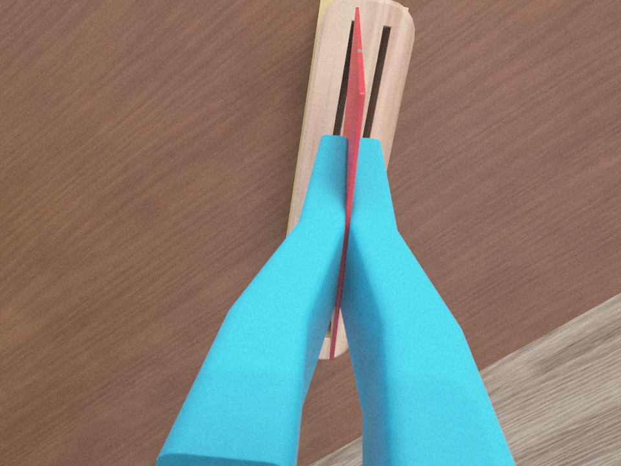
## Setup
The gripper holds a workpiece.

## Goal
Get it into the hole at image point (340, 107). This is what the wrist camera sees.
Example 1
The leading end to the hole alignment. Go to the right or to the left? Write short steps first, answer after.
Leading end at (347, 99), hole at (340, 107)
Gap along the axis ≈ 14.6 mm
Pushed straight in, it lands at (345, 94)
Its miss has a component of 4.5 px to the right
Scale that way ≈ 2.92 px/mm
Offset = 4.5 / 2.92 = 1.5 mm
=> left

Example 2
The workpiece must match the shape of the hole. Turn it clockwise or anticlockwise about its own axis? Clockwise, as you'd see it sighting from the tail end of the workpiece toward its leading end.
clockwise

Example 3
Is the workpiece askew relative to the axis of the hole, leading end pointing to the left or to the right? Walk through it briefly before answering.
Leading end at (347, 99)
50 mm back along its center line: (346, 163)
If it were straight, that would be at (358, 124)
The difference has a component of 11.1 px to the left
At about 4.39 px/mm, that's 11.1 / 4.39 = 2.5 mm
Its tail end leans asin(2.5 / 50) = 3° that way, so its leading end points to the right
=> right

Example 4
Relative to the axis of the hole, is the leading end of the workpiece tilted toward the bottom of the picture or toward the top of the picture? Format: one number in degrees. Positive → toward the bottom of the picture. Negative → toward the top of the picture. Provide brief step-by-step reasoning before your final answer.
Leading end at (347, 99)
50 mm back along its center line: (346, 163)
If it were straight, that would be at (358, 124)
The difference has a component of 40.5 px toward the bottom of the picture
At about 4.37 px/mm, that's 40.5 / 4.37 = 9.3 mm
Its tail end leans asin(9.3 / 50) = 11° that way, so its leading end points toward the top of the picture
=> -11

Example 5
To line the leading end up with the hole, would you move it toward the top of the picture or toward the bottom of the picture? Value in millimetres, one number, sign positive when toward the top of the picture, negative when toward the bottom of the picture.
-4.3

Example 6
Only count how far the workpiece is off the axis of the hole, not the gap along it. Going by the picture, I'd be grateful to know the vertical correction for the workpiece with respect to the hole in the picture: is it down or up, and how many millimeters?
Down, 4.3 mm
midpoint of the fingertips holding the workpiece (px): (346, 181)
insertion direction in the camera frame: [0.01, -0.35, 0.93]
